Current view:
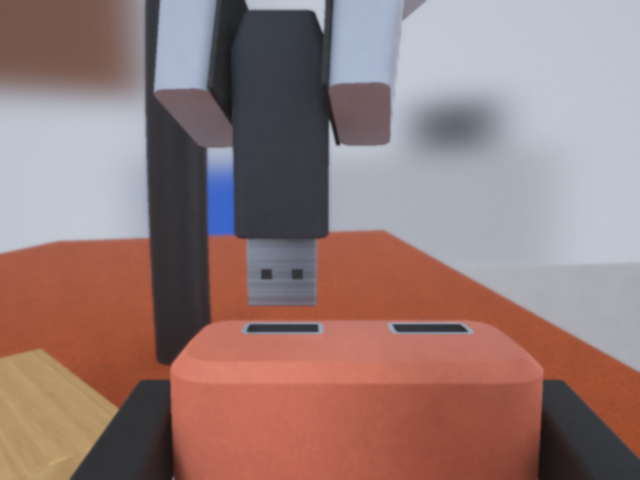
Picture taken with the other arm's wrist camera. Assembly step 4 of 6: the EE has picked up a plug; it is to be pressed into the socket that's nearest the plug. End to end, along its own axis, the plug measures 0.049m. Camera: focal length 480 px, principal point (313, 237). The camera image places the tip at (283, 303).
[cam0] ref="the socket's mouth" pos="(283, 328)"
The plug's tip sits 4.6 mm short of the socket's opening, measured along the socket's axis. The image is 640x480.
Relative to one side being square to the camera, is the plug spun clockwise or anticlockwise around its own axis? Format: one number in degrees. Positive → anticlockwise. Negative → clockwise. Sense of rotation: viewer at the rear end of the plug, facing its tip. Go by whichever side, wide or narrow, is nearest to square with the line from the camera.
-4
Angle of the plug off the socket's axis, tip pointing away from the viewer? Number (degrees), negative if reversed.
0
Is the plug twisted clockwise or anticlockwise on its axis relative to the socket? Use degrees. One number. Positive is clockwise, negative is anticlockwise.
0
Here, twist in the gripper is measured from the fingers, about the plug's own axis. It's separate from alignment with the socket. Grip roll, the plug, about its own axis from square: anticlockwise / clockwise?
anticlockwise
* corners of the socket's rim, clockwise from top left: (249, 324), (318, 324), (318, 332), (245, 332)
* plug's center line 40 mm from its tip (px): (281, 71)
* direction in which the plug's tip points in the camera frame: [0.00, 0.99, 0.11]
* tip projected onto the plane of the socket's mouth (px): (283, 328)
